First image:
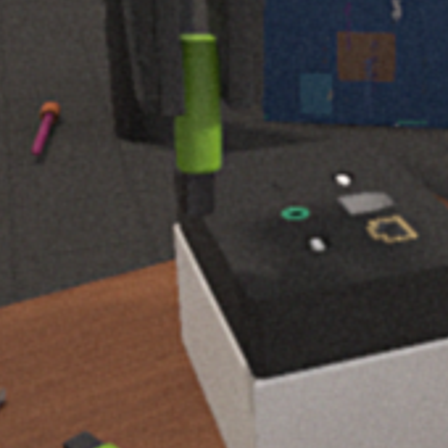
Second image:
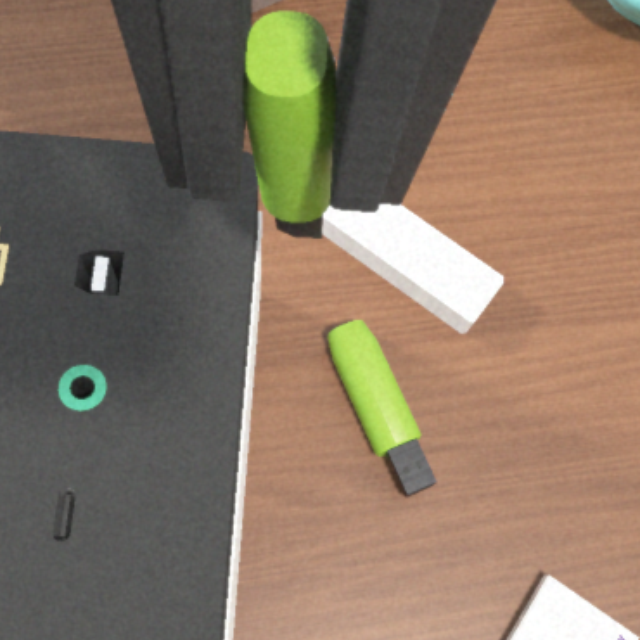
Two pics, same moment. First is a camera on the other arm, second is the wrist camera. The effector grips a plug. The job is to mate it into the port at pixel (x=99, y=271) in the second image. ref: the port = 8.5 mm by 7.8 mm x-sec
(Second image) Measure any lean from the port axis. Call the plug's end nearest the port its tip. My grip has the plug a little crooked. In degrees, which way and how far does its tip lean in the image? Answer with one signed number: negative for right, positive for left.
-6°
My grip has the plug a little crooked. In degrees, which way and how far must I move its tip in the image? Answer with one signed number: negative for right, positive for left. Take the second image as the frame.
6°
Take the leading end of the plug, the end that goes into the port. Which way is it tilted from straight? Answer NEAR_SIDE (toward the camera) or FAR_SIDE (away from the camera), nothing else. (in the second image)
FAR_SIDE
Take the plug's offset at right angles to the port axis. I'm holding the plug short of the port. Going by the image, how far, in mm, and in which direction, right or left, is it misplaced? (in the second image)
34.5 mm, right
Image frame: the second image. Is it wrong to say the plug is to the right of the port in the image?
No
